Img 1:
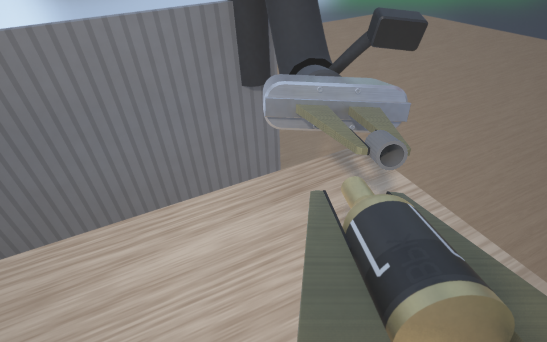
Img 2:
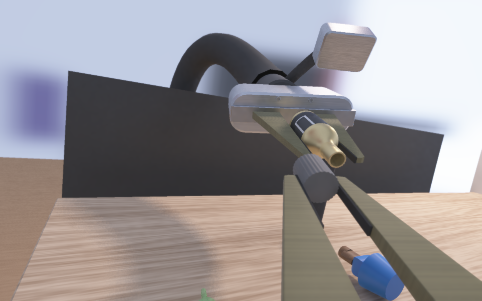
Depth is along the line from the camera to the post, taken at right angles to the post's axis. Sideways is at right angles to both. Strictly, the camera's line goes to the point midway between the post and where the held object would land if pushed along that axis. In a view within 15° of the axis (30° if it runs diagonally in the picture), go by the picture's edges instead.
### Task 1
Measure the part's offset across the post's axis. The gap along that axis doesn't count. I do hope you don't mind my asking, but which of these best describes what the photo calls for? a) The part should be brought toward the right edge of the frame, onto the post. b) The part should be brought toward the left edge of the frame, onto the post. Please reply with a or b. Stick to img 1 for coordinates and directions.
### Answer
b
